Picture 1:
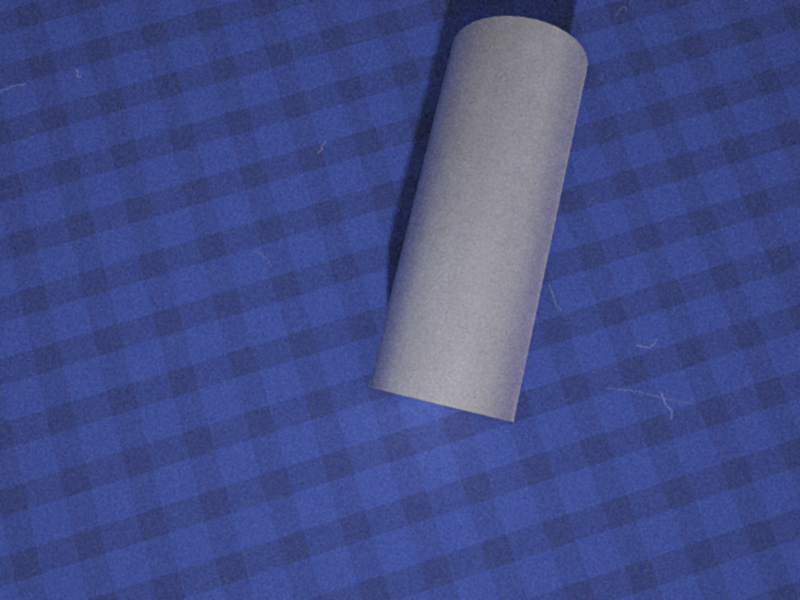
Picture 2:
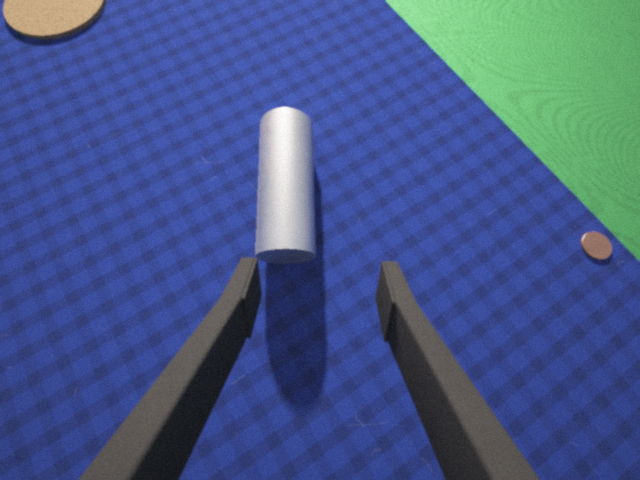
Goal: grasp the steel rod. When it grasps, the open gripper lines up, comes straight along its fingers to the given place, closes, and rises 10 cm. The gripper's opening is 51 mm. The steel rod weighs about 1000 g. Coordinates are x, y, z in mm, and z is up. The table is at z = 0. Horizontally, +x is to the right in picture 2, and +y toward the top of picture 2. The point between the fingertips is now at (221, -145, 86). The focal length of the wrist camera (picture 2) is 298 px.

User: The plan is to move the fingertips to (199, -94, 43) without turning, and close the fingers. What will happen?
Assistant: It slips out of the fingers as they lift.
